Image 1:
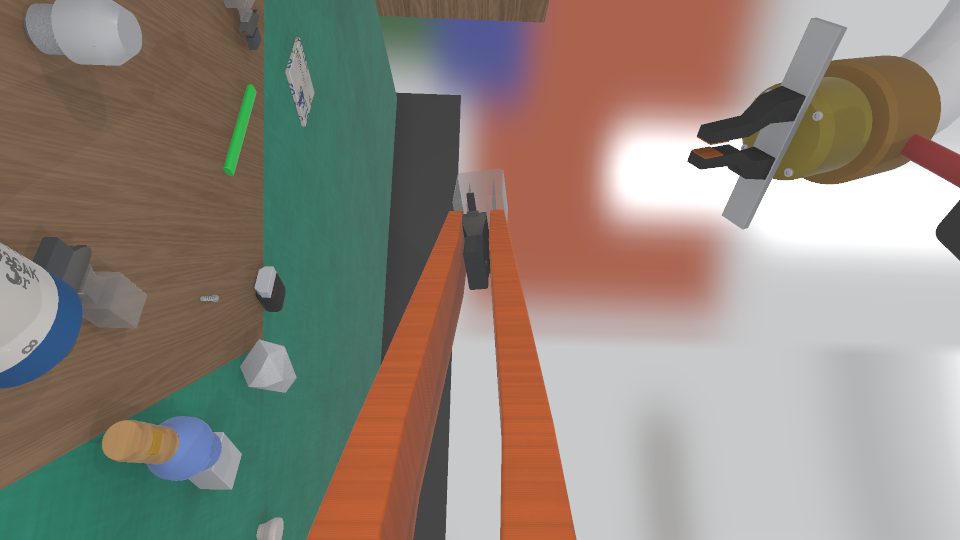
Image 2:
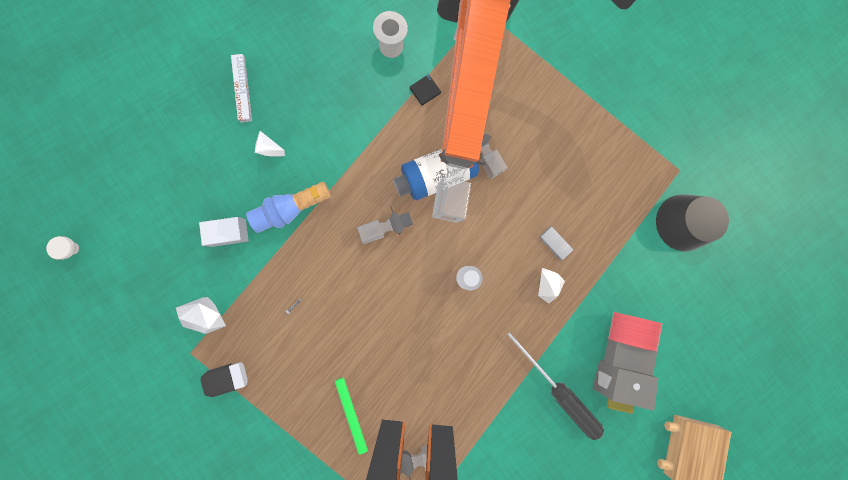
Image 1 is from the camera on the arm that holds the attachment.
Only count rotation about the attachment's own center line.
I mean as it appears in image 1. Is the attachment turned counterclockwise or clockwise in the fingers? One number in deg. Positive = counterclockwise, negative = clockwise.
5
